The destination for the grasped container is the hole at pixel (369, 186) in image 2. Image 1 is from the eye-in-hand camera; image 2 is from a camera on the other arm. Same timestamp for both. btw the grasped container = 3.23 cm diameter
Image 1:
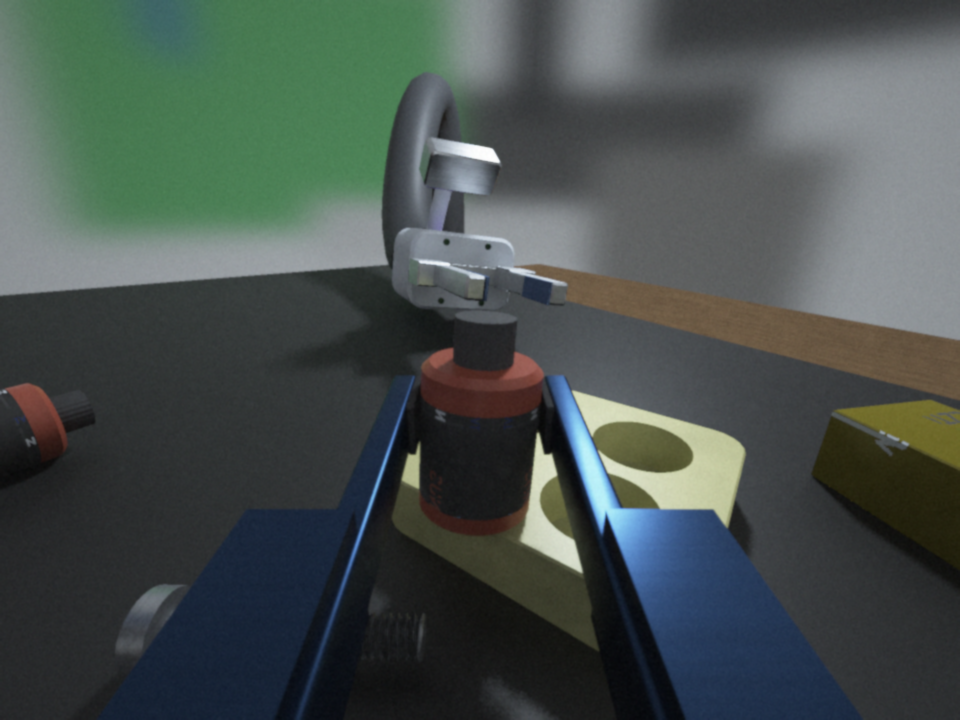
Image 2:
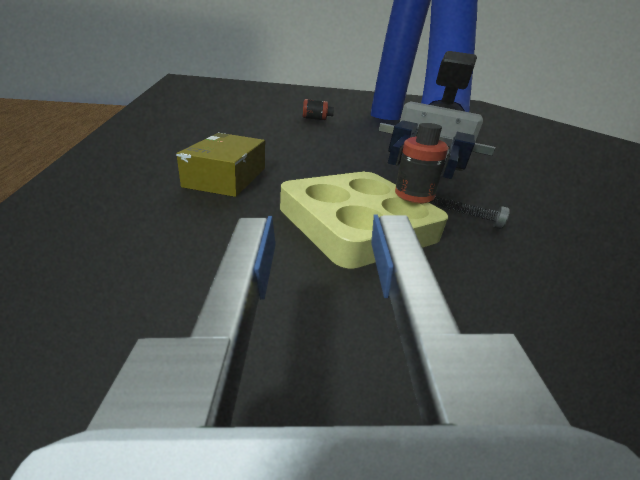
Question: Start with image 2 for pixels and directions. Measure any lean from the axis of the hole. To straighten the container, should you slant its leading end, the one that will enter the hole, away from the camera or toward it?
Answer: toward

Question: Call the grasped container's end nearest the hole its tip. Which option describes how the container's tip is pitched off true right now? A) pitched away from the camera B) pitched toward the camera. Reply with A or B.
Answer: A

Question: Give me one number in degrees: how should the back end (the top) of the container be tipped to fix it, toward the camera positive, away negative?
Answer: -3°

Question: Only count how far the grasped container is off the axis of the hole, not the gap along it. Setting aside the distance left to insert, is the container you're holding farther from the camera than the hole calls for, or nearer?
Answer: Nearer

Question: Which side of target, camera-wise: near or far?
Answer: Near.

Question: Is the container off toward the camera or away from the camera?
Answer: toward the camera

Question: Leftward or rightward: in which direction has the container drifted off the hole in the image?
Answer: Rightward

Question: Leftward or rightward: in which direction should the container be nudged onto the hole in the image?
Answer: Leftward

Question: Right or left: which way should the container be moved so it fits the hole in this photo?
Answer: left

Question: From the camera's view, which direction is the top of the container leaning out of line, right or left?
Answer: Left

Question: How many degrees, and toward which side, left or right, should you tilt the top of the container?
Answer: 3 degrees, right

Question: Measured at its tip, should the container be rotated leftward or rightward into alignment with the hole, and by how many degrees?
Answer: Leftward, 3°
